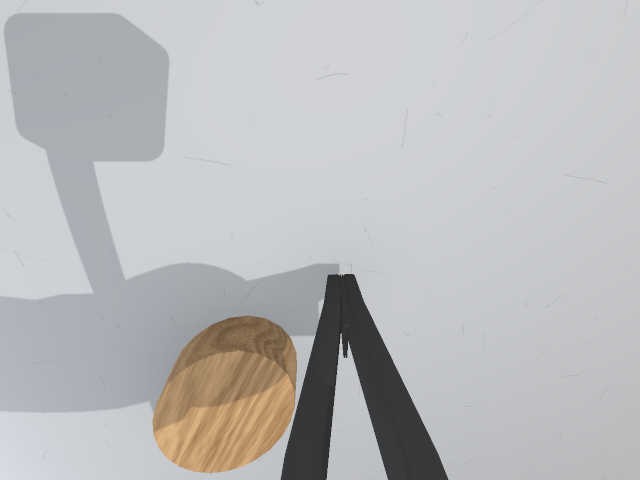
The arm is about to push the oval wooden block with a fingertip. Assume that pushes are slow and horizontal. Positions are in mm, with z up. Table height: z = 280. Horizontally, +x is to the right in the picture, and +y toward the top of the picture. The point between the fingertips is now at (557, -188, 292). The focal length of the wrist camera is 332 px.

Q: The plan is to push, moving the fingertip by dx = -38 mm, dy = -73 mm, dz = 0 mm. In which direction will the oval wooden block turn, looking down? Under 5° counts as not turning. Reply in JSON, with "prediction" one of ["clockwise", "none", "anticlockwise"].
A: {"prediction": "clockwise"}

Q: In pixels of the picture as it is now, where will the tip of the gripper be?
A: (271, 391)
